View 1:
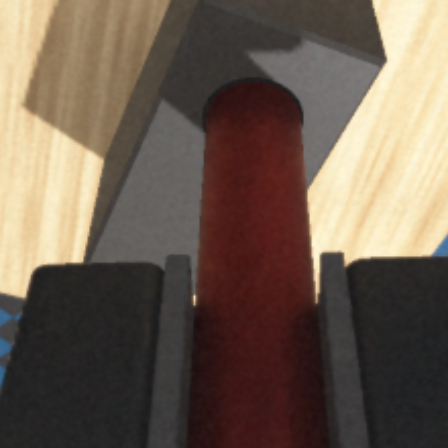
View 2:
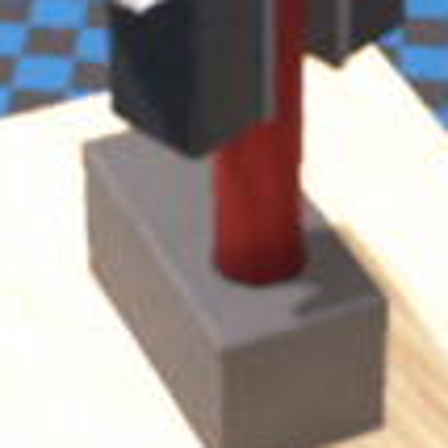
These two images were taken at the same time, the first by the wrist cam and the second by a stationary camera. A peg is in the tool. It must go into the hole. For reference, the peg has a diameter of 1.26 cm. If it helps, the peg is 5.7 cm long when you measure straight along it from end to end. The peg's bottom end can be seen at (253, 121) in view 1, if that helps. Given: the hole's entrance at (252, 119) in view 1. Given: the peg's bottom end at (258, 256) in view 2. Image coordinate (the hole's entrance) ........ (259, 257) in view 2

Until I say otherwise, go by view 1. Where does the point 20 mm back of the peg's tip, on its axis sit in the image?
(254, 226)

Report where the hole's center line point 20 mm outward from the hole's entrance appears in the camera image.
(254, 224)

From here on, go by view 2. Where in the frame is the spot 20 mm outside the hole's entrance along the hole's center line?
(259, 144)

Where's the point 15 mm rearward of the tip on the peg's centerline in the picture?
(258, 172)

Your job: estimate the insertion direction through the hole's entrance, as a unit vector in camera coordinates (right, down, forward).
[-0.07, 0.76, 0.64]

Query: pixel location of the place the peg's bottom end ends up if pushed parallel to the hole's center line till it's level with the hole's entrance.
(258, 257)

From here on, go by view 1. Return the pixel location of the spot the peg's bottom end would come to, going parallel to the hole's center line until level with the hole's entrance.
(253, 120)
